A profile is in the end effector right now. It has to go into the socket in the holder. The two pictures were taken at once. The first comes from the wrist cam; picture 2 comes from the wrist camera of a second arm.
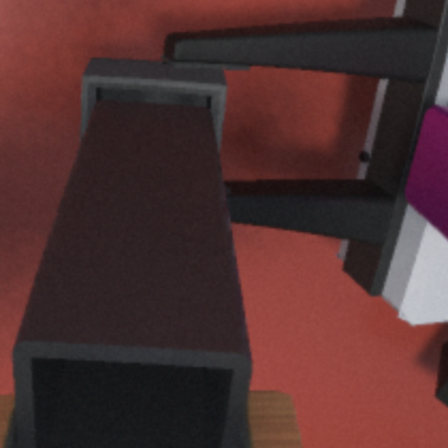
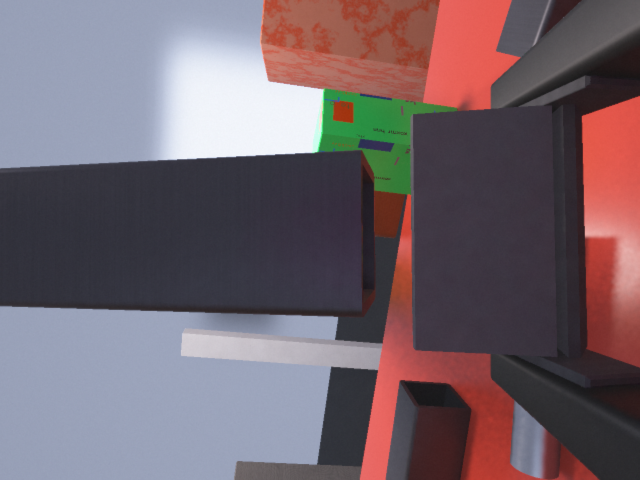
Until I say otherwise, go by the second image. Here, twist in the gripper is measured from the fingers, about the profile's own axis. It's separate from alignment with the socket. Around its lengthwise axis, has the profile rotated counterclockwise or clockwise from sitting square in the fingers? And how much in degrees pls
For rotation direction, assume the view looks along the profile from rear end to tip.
Clockwise, 6°
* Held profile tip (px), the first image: (149, 157)
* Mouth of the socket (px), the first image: (149, 146)
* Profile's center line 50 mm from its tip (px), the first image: (142, 241)
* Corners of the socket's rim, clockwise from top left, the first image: (95, 89), (212, 97), (201, 201), (91, 194)
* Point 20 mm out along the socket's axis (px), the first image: (147, 172)
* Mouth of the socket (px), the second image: (411, 234)
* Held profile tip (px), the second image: (369, 234)
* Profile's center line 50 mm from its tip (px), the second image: (154, 236)
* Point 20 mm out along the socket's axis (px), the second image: (315, 235)
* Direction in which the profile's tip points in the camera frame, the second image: [0.98, -0.01, -0.21]
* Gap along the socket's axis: 8.6 mm
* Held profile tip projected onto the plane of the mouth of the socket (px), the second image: (411, 234)
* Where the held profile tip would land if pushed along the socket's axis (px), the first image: (150, 146)
